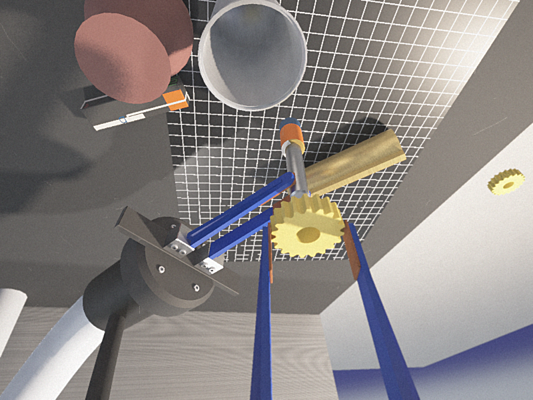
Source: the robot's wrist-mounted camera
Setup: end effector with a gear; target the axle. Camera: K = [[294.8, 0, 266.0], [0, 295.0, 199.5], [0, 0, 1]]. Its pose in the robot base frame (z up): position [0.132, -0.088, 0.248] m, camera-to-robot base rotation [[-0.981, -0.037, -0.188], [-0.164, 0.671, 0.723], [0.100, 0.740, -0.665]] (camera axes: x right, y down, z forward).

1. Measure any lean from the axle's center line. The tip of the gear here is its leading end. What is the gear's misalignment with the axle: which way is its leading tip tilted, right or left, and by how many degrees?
Left, 2 degrees

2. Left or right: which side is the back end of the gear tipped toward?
Right

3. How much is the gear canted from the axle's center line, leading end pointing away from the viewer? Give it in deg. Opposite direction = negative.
-1

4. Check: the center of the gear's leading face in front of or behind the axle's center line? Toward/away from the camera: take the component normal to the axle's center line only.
in front

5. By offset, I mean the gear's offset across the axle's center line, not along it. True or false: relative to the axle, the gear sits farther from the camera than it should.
False

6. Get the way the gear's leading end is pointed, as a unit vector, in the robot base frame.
[-0.06, 0.08, -1.00]

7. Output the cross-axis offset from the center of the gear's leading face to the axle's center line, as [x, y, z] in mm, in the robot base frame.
[-1.0, 5.4, 0.6]

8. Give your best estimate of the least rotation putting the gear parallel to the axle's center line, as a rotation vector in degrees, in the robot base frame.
[0, 3, 0]
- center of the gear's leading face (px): (304, 219)
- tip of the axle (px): (300, 198)
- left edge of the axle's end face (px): (291, 199)
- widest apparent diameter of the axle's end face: 17 px
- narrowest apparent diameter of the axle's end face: 12 px
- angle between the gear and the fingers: 3°
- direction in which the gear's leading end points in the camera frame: [-0.06, -0.68, 0.73]
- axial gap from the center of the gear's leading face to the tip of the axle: 23.8 mm
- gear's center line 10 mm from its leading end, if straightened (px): (306, 233)
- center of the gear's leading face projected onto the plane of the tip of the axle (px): (300, 191)
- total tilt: 3°
